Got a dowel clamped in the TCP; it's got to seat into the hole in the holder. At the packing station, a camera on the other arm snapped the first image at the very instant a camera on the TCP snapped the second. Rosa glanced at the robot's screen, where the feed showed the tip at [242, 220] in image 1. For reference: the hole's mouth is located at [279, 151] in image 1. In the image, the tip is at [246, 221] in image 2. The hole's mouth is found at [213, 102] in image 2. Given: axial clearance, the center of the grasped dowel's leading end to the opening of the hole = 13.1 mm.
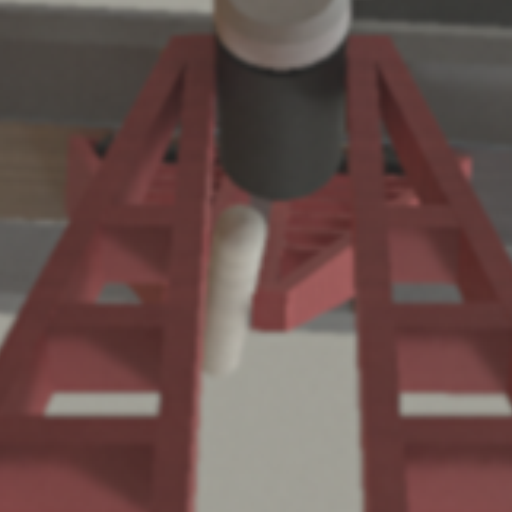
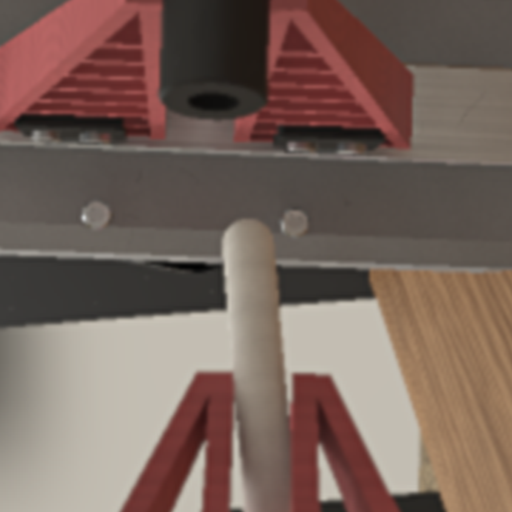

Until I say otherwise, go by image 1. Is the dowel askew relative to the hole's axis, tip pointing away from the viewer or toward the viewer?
Toward
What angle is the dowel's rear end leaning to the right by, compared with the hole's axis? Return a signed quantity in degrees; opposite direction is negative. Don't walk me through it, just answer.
-5
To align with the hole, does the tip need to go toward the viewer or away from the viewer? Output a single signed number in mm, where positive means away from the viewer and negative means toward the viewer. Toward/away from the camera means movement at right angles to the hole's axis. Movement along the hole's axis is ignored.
-1
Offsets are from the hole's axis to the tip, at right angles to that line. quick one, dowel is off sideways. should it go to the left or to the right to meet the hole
to the right
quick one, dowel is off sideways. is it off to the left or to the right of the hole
to the left
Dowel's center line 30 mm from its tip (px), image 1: [221, 333]
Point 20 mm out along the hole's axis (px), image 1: [278, 266]
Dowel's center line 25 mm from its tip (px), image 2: [266, 458]
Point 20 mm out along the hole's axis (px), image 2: [208, 288]
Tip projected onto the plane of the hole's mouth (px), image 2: [249, 100]
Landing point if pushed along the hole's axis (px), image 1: [240, 142]
